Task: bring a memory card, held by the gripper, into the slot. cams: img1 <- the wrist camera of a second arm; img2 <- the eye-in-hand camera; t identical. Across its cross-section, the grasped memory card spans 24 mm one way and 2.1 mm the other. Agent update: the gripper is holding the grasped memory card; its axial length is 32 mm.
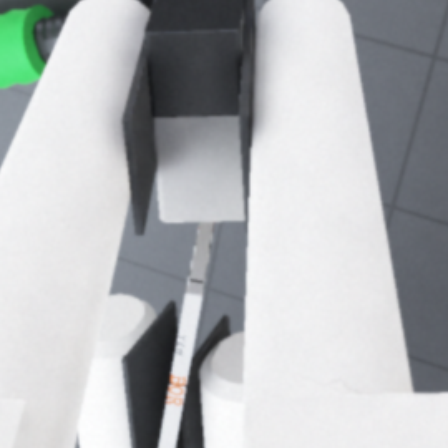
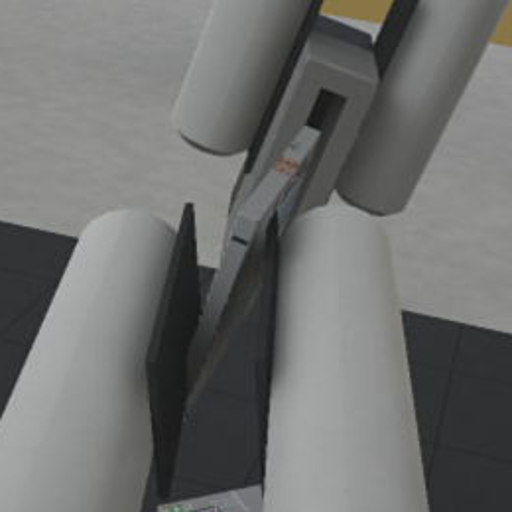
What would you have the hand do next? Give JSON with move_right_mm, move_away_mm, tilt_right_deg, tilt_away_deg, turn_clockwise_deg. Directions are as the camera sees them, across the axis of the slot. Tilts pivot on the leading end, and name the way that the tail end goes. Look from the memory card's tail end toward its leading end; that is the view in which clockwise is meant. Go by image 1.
{"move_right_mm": 1.9, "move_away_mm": -0.5, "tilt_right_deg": 12, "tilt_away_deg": -1, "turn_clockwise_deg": 2}

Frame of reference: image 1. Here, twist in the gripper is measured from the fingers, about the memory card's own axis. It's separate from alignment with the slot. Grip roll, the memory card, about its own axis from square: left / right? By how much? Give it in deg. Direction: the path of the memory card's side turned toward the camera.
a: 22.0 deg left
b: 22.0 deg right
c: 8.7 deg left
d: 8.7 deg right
b
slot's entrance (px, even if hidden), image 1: (213, 154)
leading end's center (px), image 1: (204, 239)
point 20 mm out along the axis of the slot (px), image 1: (220, 281)
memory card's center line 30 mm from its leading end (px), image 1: (174, 409)
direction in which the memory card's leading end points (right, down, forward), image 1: [0.16, -0.92, -0.36]
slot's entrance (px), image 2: (297, 177)
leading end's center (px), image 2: (279, 215)
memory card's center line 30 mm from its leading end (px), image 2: (214, 313)
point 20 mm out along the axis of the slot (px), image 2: (295, 241)
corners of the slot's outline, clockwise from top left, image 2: (321, 87), (348, 97), (275, 262), (249, 252)
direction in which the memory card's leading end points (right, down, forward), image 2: [0.22, -0.33, 0.92]
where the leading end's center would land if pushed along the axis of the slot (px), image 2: (282, 174)
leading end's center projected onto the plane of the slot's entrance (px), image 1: (198, 153)

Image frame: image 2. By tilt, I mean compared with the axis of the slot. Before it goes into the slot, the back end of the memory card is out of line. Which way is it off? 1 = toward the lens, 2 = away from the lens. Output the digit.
1

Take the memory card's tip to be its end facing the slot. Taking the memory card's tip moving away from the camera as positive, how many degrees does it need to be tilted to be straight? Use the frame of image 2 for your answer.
-4.0°
